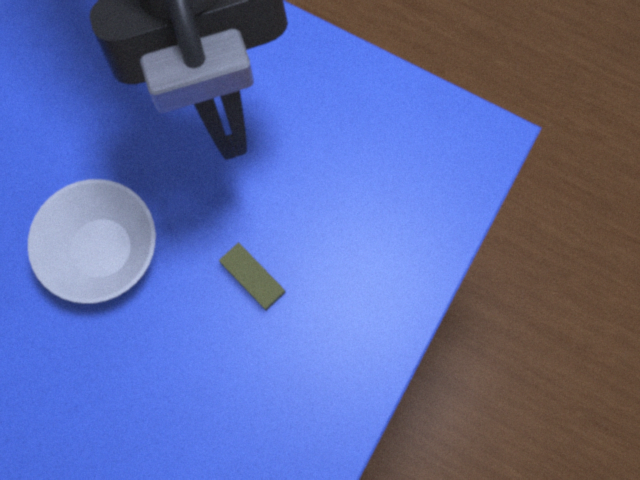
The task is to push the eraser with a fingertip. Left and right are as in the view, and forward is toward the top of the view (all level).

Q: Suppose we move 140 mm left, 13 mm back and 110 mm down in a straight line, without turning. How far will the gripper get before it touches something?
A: About 112 mm
